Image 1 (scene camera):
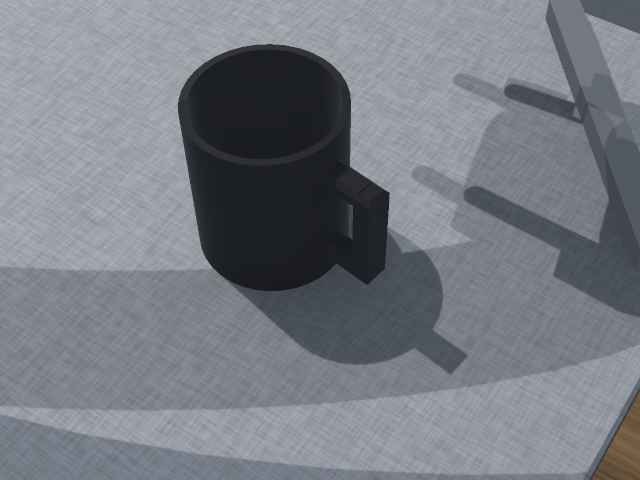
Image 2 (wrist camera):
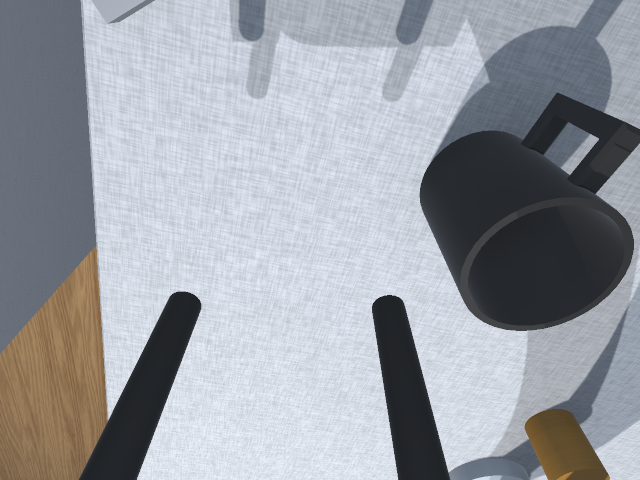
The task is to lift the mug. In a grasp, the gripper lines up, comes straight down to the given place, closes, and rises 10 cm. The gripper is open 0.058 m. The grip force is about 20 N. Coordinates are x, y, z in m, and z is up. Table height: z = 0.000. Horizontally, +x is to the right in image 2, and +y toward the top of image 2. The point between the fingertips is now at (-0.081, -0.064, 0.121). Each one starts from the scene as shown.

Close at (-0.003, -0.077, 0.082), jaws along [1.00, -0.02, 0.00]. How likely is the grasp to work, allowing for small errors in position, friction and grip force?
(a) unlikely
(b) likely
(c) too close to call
b

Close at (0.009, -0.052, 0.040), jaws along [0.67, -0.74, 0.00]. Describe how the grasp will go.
It's held firmly, and lifts cleanly.

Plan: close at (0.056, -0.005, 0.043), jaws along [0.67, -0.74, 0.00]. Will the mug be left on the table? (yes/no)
yes

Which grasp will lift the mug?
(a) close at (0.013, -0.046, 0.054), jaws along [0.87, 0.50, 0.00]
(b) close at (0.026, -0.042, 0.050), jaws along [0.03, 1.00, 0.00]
(b)

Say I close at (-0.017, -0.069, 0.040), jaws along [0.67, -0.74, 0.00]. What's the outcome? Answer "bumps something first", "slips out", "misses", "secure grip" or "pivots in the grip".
bumps something first

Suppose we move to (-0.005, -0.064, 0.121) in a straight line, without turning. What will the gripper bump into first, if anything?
Nothing

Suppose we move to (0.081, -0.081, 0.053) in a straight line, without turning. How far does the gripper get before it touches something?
About 0.111 m

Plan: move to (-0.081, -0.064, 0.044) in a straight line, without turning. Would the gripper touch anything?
No
